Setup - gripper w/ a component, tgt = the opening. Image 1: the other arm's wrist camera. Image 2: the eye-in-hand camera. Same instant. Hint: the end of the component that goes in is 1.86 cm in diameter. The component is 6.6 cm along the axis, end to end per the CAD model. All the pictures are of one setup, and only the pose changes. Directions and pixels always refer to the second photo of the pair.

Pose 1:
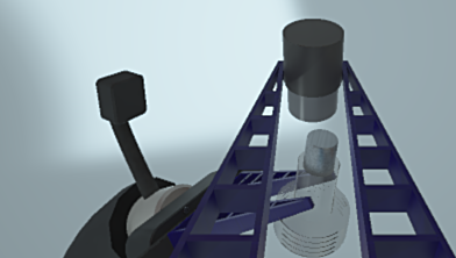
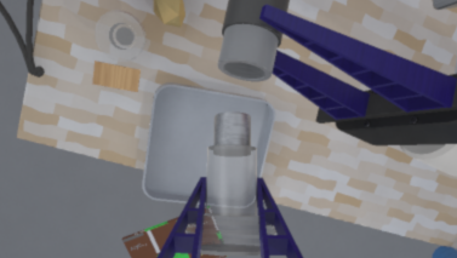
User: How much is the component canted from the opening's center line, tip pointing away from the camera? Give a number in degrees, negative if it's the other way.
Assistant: 1
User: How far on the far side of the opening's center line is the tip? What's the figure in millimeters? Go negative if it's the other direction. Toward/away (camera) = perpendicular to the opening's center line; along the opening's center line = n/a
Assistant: 6.1
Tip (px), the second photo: (232, 116)
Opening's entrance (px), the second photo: (244, 71)
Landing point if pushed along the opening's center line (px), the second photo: (241, 75)

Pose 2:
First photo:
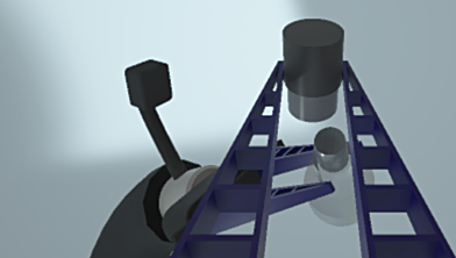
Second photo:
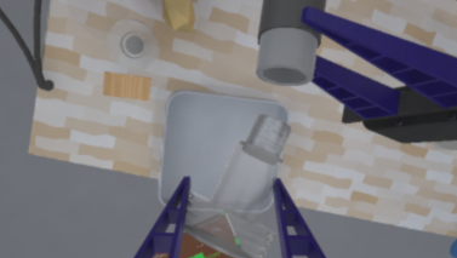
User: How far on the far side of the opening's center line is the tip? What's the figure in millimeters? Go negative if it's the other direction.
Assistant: 11.1
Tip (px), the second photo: (275, 122)
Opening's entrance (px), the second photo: (283, 76)
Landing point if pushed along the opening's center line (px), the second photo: (280, 84)

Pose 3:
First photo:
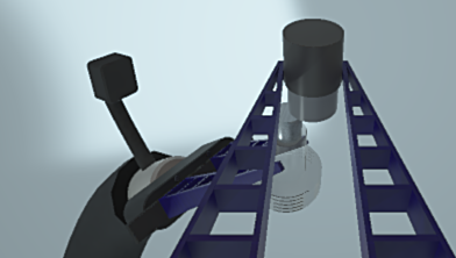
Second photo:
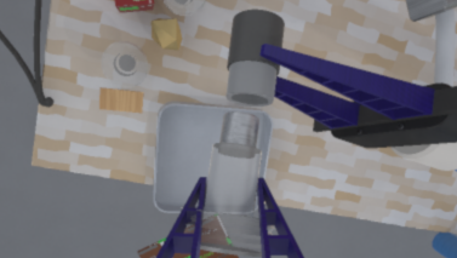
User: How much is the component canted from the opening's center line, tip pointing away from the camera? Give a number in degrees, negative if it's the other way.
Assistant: 2
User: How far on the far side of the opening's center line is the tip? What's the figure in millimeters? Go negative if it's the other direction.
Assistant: -19.7
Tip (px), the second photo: (241, 117)
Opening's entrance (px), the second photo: (249, 100)
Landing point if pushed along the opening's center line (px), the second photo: (245, 88)

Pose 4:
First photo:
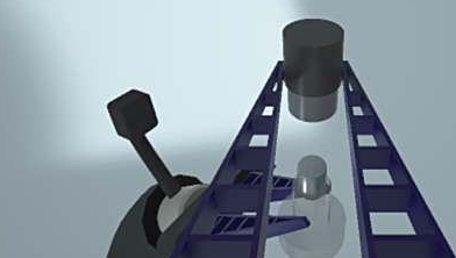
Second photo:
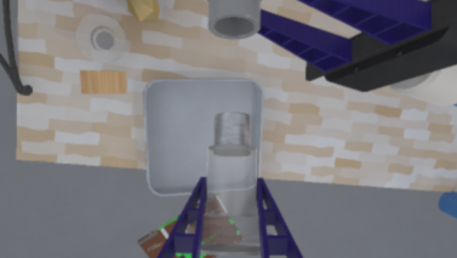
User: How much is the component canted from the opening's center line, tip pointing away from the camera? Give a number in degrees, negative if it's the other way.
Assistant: 0
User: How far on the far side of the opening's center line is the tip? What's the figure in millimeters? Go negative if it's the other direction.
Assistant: 0.0
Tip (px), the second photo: (232, 116)
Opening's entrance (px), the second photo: (233, 27)
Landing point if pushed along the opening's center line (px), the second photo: (233, 27)

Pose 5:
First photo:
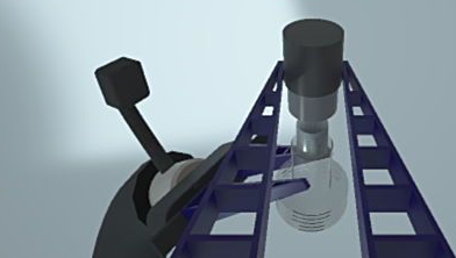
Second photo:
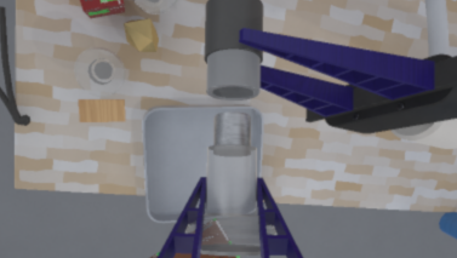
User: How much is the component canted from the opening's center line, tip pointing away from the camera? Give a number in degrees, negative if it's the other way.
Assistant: 0
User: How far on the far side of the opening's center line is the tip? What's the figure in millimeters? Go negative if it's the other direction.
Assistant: 0.0
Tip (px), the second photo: (232, 116)
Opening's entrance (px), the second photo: (233, 93)
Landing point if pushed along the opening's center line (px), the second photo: (233, 93)

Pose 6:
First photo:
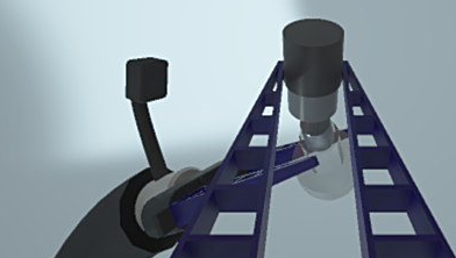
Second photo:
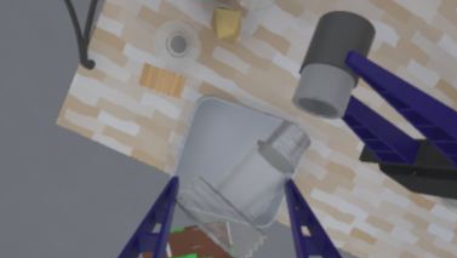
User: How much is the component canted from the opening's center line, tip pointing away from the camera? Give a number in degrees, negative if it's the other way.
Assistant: 4
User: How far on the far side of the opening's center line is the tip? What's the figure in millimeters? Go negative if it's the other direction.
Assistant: -2.0
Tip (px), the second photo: (296, 132)
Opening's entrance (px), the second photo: (316, 108)
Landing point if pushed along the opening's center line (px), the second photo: (307, 103)
